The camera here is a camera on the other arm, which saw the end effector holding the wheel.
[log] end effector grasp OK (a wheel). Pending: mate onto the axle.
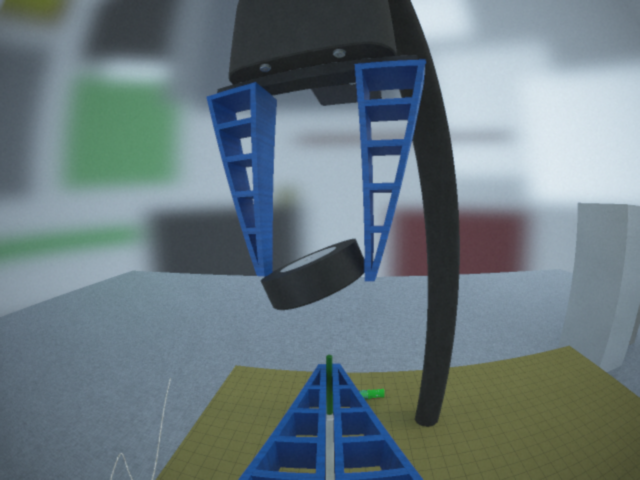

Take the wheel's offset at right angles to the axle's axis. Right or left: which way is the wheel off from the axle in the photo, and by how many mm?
Left, 3.6 mm

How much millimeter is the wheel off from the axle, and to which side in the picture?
3.6 mm to the left

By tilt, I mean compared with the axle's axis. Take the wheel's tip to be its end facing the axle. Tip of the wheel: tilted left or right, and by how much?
Right by 22°

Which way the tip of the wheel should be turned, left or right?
It should be turned to the left.
